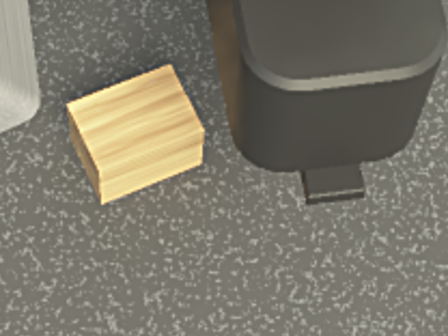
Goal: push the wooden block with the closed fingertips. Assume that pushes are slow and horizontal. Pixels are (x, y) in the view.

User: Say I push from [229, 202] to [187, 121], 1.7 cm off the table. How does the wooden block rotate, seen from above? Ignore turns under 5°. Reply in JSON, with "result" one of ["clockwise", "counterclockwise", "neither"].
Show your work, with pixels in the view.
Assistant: In the view, it goes mostly up.
The center of mass is at [135, 134]. Projected to the push's height, it's at [135, 129].
The push's line passes right of the center of mass.
Pushing up, right of the center of mass, turns it counterclockwise.
Answer: {"result": "counterclockwise"}
